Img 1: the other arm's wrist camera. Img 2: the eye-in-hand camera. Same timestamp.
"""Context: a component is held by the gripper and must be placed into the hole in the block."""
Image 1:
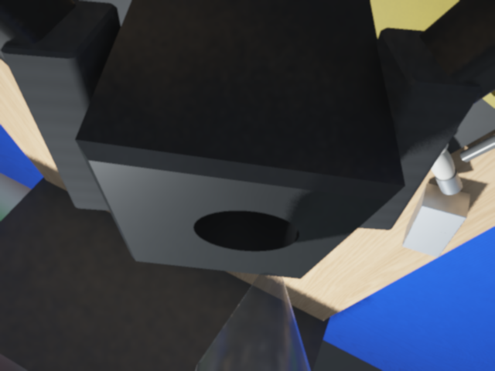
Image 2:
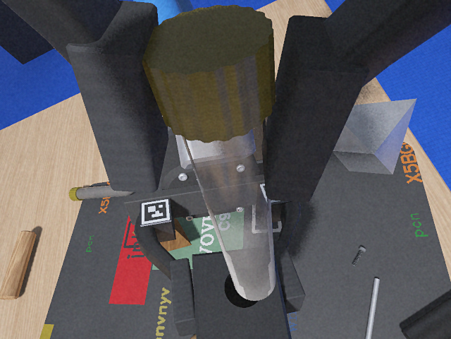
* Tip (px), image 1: [270, 278]
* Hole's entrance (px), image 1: [246, 233]
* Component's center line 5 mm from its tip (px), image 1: [266, 309]
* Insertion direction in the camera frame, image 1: [0.07, -0.86, 0.50]
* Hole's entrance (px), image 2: [243, 287]
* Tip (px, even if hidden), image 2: [257, 291]
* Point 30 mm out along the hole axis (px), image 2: [247, 266]
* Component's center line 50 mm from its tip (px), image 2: [244, 232]
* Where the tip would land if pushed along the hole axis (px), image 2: [255, 294]
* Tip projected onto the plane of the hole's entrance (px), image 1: [272, 245]
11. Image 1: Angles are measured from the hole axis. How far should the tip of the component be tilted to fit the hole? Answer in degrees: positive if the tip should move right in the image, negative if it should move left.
-7°
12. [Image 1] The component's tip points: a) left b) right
b
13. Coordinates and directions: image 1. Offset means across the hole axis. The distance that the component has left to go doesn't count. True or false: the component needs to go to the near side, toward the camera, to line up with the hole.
True
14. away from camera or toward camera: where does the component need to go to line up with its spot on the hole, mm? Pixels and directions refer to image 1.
toward camera, 4.3 mm
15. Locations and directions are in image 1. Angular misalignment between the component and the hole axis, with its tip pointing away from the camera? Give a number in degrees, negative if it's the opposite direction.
9
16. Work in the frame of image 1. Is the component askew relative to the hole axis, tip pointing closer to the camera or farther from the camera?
Farther
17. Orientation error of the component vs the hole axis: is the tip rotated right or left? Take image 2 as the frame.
Right
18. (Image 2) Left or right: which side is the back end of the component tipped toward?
Left
